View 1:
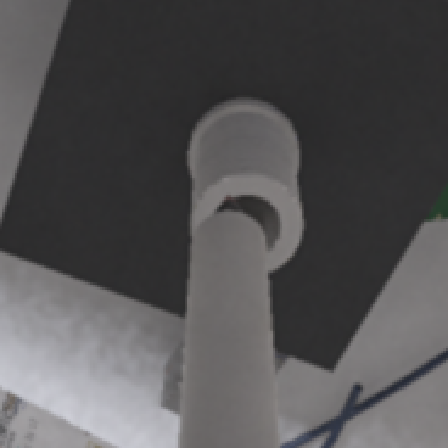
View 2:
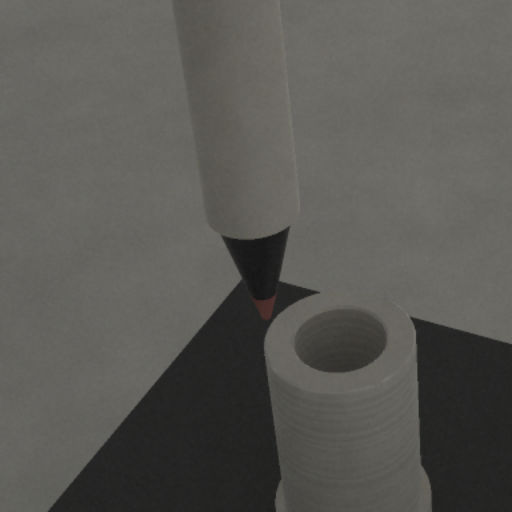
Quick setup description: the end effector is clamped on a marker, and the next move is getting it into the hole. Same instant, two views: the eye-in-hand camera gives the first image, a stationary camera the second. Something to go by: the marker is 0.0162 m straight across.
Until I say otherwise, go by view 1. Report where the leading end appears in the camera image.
[228, 198]
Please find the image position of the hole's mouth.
[246, 227]
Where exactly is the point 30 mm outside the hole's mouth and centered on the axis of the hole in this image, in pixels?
[248, 285]
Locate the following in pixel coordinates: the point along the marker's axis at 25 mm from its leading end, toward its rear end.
[228, 246]
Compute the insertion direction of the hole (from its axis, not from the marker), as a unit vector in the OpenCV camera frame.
[0.00, -0.59, 0.81]
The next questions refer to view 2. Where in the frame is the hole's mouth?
[340, 338]
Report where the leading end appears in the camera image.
[266, 316]
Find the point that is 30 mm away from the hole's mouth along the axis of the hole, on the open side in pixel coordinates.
[329, 212]
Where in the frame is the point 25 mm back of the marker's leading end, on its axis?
[252, 207]
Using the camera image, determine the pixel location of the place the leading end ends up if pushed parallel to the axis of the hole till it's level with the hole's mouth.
[271, 356]
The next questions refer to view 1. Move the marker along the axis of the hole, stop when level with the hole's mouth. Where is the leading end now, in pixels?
[228, 181]
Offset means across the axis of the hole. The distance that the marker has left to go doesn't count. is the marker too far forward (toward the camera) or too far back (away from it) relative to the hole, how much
too far forward, 12.7 mm
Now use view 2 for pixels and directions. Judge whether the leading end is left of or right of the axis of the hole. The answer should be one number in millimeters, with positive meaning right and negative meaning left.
-13.1
